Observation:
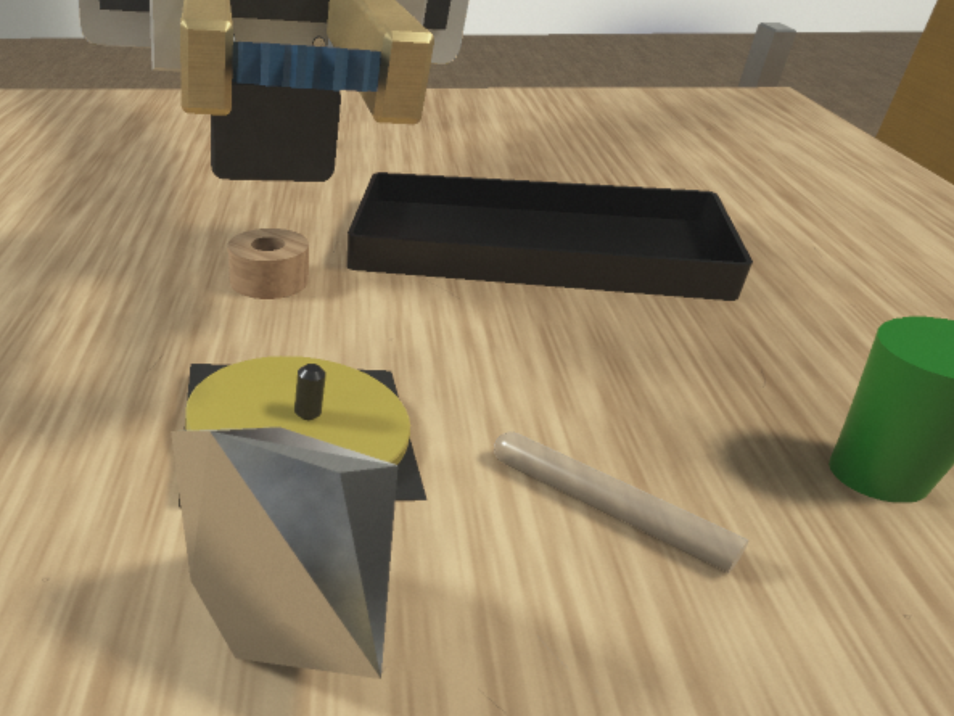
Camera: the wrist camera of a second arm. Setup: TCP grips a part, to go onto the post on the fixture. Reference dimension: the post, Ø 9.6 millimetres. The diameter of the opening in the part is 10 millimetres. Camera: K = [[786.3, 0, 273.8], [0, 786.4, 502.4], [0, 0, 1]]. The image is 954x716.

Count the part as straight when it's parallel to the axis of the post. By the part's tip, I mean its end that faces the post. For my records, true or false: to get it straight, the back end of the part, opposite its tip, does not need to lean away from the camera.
True
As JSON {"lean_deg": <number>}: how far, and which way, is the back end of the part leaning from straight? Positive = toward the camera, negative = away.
{"lean_deg": -11}
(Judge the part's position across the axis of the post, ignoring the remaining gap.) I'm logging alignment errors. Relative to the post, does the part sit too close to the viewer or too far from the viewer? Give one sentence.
It sits too close to the viewer.
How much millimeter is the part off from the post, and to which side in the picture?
9.9 mm to the left
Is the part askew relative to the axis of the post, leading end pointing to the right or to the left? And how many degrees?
1° right
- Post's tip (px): x=312, y=367
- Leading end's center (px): x=304, y=86
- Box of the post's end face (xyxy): [304, 363, 320, 372]
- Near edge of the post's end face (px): x=312, y=371
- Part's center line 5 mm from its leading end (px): x=305, y=64
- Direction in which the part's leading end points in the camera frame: [-0.06, 0.87, 0.49]
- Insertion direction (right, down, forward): [-0.06, 0.76, 0.65]
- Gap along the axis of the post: 84.6 mm
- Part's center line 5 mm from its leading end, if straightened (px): x=305, y=64
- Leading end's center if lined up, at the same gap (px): x=342, y=86
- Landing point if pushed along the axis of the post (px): x=282, y=369
